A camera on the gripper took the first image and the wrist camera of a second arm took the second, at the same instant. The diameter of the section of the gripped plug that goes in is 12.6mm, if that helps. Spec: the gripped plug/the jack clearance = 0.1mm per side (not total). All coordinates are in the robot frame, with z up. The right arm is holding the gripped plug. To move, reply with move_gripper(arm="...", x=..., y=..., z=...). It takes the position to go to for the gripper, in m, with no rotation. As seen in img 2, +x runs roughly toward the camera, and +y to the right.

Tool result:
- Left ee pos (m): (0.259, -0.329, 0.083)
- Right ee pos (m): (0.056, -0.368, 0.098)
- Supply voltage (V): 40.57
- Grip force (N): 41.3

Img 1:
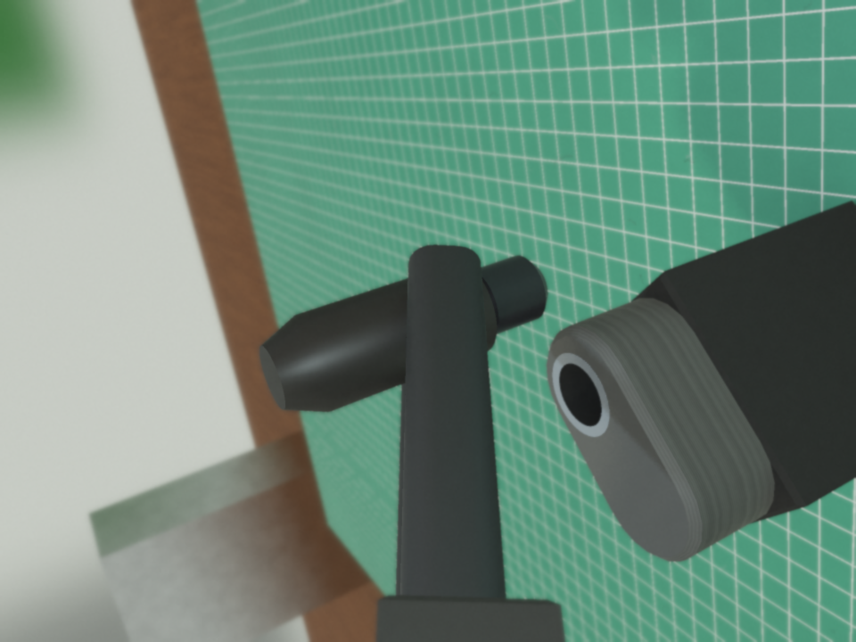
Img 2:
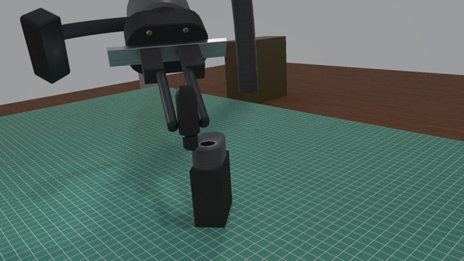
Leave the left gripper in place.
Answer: move_gripper(arm="left", x=0.259, y=-0.329, z=0.083)
